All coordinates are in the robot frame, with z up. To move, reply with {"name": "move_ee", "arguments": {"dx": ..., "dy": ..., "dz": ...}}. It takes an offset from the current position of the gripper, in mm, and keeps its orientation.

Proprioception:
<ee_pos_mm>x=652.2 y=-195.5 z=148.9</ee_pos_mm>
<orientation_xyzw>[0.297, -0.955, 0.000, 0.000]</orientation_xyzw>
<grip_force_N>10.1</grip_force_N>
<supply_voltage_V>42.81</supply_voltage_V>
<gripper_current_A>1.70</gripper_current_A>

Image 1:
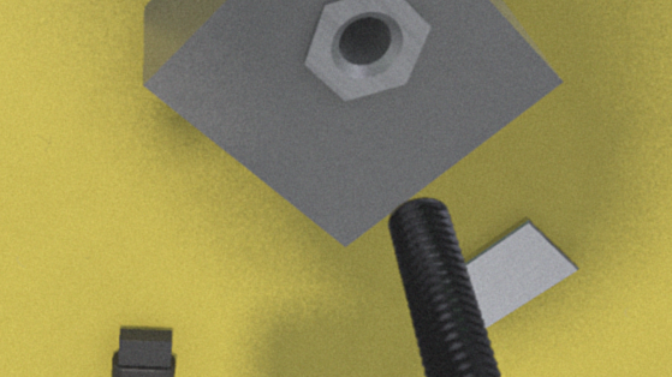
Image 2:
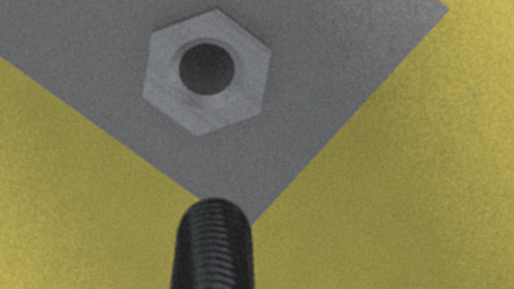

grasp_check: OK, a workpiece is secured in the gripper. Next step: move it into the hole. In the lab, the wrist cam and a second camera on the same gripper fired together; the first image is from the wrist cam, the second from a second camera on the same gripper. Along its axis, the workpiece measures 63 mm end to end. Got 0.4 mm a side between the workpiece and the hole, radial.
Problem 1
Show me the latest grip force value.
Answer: 10.1 N

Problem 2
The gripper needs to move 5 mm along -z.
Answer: {"name": "move_ee", "arguments": {"dx": 0.0, "dy": 0.0, "dz": -5.0}}
